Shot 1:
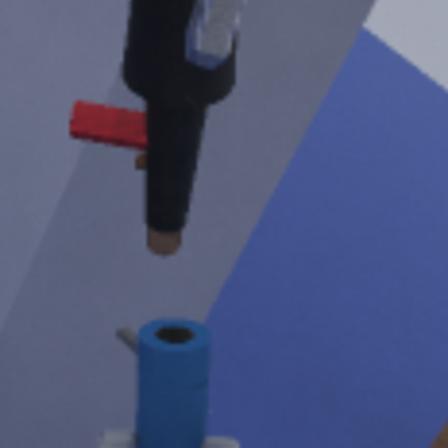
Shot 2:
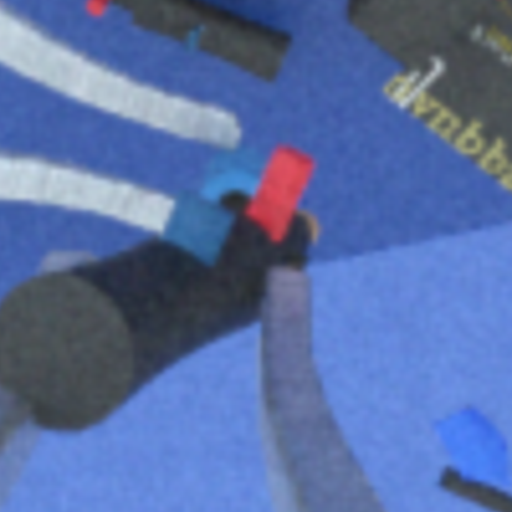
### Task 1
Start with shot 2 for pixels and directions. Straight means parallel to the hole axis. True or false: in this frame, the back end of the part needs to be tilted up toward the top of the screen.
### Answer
False
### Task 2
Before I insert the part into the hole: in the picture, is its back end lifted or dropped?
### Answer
Lifted
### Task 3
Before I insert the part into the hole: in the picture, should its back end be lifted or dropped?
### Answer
Dropped
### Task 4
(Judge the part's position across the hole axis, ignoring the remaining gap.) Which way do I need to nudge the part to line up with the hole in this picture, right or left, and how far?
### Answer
Left, 9.5 mm
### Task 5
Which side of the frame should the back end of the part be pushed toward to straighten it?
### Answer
Right
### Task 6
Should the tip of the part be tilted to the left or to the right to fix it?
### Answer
The tip should be tilted to the left.
